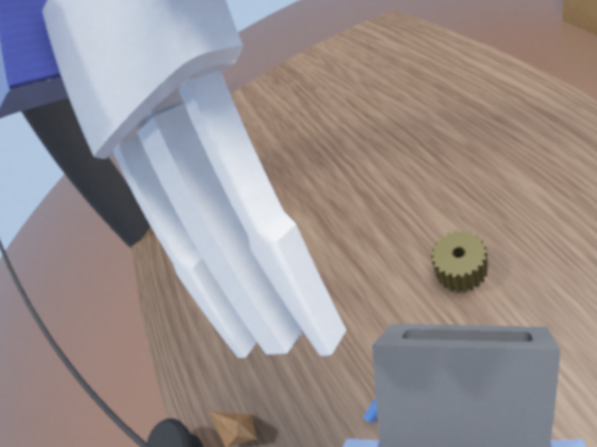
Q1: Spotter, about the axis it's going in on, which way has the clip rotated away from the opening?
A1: Clockwise
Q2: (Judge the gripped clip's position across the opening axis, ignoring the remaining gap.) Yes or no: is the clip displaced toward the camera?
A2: Yes
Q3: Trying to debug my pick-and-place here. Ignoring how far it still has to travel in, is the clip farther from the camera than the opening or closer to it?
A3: Closer
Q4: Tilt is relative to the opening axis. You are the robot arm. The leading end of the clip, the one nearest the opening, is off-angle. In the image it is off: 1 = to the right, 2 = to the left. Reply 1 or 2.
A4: 1
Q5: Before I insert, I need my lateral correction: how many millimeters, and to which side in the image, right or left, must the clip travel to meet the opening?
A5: 24.3 mm, right
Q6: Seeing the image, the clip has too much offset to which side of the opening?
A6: The left
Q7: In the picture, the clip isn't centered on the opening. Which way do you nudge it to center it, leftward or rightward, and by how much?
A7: Rightward, 24.3 mm
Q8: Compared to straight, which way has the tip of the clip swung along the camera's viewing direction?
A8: Away from the camera
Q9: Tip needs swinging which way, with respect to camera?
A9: Toward the camera.
